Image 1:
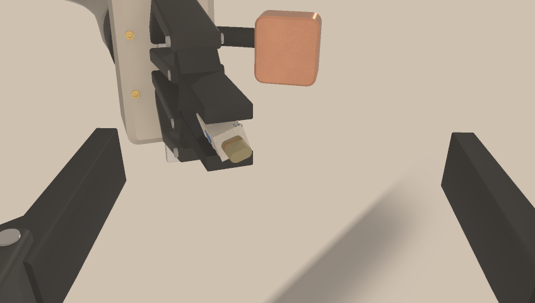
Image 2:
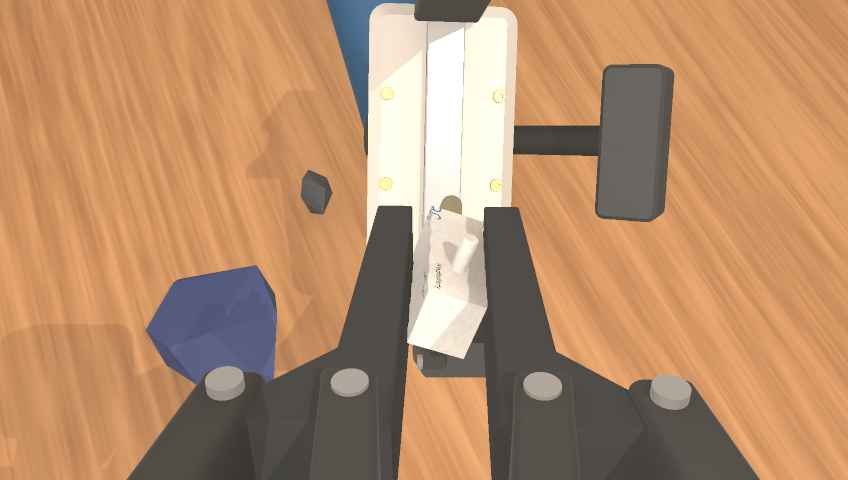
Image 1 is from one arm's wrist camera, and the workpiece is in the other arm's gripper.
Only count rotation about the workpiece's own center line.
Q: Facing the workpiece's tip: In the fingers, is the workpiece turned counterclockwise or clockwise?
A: counterclockwise
